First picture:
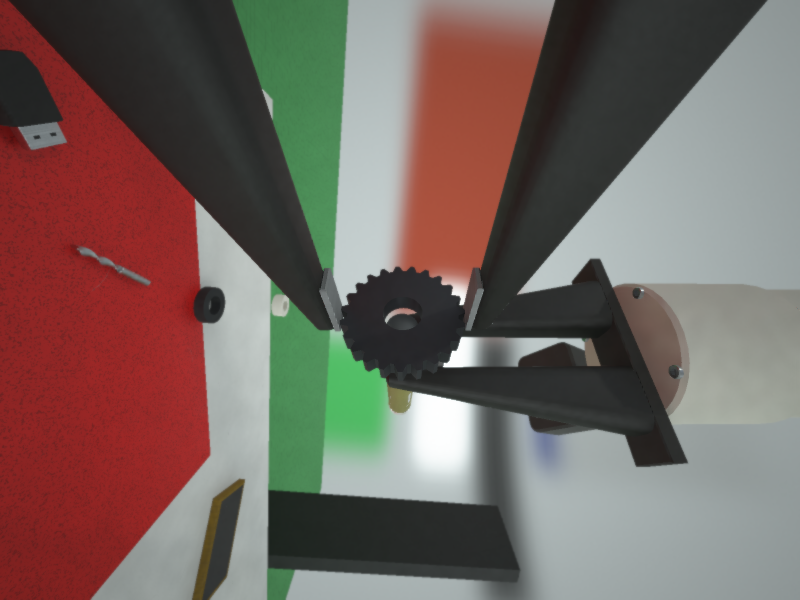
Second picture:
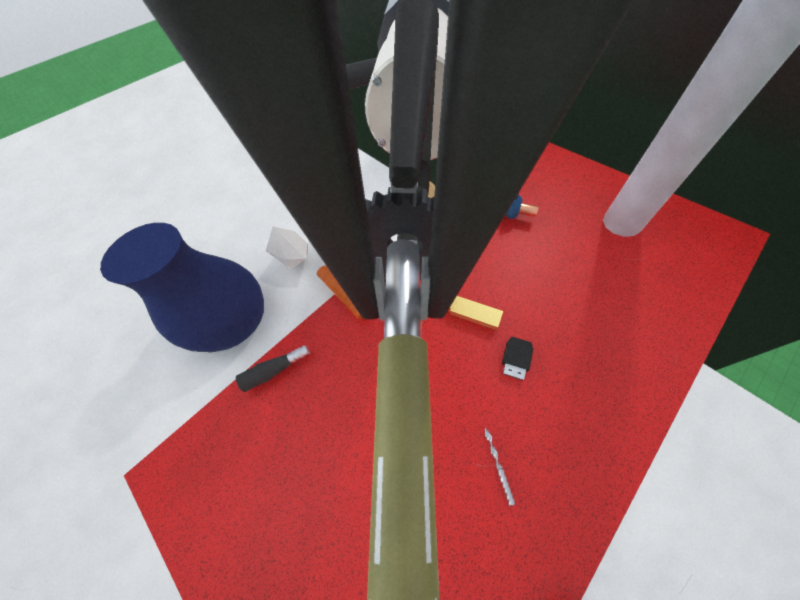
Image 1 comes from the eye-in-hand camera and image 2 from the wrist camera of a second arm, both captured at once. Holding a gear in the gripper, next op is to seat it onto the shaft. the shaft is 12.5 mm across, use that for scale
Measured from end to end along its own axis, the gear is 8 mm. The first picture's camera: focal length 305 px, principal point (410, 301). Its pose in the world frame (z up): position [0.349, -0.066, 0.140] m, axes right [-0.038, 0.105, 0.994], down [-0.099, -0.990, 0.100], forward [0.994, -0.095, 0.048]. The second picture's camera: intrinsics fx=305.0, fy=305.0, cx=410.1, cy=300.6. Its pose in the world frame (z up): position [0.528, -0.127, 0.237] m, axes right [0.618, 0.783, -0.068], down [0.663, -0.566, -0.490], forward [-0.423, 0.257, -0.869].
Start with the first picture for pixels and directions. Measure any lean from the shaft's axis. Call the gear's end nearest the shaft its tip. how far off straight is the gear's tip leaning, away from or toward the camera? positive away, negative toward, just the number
-4°
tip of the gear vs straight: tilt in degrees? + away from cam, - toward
-4°
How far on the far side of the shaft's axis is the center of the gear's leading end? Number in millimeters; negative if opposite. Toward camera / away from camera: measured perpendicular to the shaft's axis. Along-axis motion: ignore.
1
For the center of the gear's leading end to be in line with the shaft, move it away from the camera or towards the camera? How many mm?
Towards, 1 mm
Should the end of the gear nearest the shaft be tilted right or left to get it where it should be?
left
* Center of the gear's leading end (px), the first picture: (403, 323)
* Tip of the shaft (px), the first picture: (402, 327)
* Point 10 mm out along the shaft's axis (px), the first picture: (402, 315)
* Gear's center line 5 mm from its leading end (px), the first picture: (402, 316)
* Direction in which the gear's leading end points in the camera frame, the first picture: [0.00, 0.58, 0.81]
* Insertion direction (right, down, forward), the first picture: [-0.04, 0.52, 0.85]
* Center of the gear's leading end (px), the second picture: (405, 246)
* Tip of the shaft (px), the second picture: (403, 250)
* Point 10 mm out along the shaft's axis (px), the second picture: (403, 232)
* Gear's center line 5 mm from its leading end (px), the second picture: (405, 237)
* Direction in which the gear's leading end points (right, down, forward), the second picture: [-0.05, 0.82, -0.57]
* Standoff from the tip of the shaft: 2 mm
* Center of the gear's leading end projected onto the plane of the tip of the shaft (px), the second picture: (405, 250)
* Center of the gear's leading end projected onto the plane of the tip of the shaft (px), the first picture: (403, 326)
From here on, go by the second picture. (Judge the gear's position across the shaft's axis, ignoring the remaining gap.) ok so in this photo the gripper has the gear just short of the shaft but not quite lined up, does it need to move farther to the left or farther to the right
farther to the left
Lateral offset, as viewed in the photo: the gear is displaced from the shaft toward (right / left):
Right
